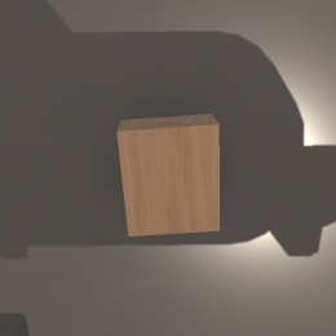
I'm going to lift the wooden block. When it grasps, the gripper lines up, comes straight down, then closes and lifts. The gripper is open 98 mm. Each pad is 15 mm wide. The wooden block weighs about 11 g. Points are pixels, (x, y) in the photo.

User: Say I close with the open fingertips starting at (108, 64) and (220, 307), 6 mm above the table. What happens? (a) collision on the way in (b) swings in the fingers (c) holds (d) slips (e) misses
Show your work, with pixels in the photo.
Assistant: Way in: clear.
The fingers overlap it by 10 mm from their tips.
Width at the pads: 38 mm
Once gripped, the pads press on it about 5° from head-on.
Weight: about 11 g
Center of mass: (170, 175), 4 mm horizontally from the middle of where it's gripped
The pads can hold that.
Answer: c
